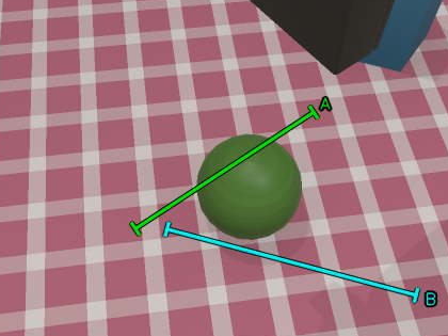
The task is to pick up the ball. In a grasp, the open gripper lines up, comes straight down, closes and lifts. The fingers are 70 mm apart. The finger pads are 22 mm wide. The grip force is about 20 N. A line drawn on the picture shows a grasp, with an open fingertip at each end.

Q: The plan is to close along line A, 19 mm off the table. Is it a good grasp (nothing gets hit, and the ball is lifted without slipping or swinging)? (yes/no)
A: yes
